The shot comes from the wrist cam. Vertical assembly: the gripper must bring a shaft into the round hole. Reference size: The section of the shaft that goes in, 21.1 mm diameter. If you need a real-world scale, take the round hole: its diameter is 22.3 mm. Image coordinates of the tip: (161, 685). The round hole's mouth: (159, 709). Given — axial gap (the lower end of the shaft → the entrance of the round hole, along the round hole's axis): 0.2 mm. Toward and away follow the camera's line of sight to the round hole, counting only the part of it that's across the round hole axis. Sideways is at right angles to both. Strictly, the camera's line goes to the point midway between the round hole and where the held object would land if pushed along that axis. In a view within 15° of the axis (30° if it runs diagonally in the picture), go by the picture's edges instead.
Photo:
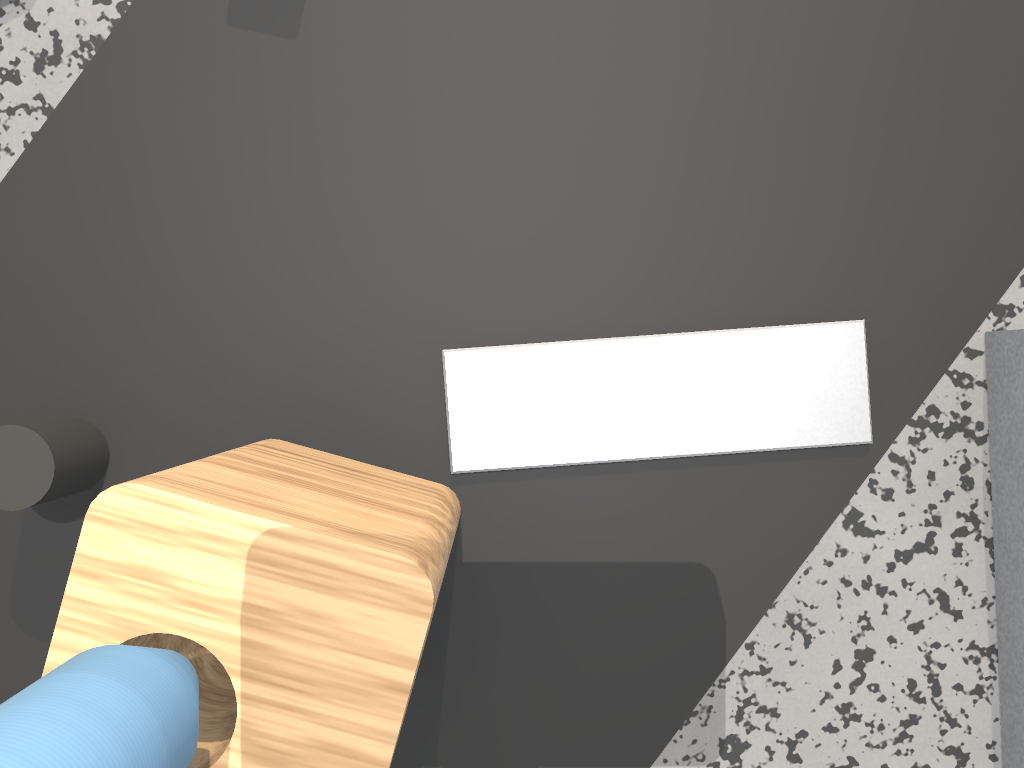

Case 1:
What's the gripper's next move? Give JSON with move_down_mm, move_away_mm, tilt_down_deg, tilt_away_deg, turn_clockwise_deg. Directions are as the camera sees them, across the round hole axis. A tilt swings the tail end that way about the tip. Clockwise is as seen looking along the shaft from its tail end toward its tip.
{"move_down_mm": 2.3, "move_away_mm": 2.7, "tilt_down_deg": 0, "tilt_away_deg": 0, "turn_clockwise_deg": 0}
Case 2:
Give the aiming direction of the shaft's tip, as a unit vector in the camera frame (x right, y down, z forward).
[0.00, -0.01, 1.00]
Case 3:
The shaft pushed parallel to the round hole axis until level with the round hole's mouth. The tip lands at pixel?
(162, 685)
